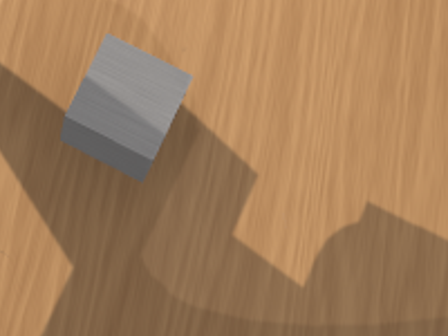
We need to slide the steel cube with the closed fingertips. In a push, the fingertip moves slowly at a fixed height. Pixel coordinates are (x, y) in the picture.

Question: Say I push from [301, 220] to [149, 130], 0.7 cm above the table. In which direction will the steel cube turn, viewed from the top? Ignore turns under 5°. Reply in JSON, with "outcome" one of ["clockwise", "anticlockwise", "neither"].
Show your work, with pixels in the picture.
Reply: In the picture, it goes mostly left.
The center of mass is at [125, 108]. Projected to the push's height, it's at [123, 115].
The push's line passes through the center of mass.
Pushing left, through the center of mass, slides it with almost no turn.
Answer: {"outcome": "neither"}
